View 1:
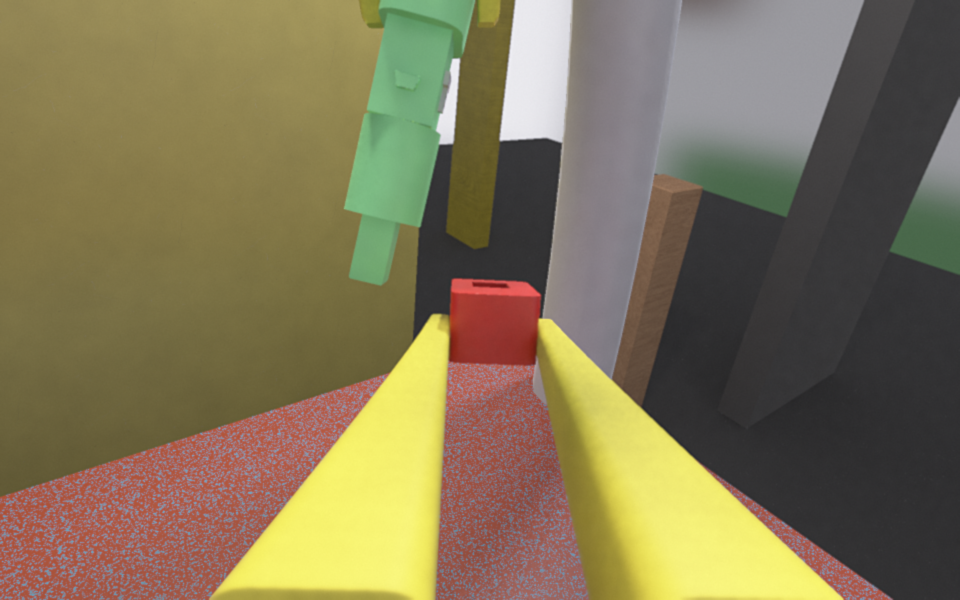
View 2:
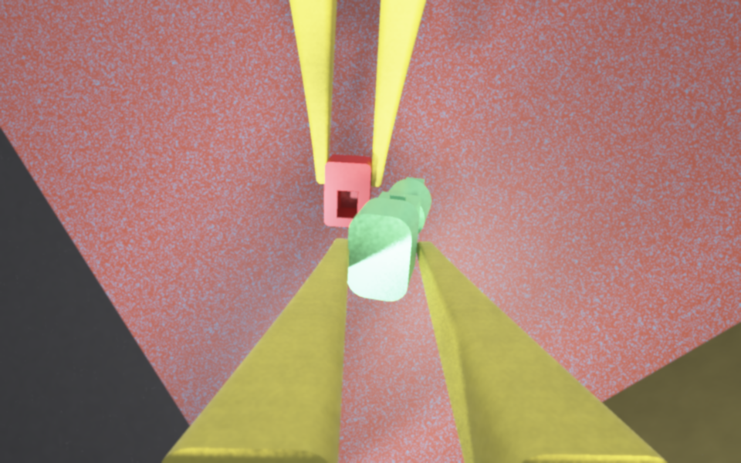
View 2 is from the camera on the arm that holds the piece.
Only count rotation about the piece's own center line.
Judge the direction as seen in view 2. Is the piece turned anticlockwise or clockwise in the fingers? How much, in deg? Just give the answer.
0°
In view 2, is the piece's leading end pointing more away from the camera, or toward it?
away
